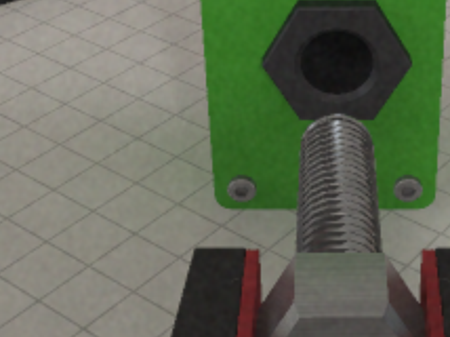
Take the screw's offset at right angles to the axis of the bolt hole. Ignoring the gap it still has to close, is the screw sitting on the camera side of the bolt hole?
No
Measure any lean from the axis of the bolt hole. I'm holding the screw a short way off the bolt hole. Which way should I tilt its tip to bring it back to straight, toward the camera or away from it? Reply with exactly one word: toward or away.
toward
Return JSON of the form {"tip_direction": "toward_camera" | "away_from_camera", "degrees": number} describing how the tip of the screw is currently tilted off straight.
{"tip_direction": "away_from_camera", "degrees": 5}
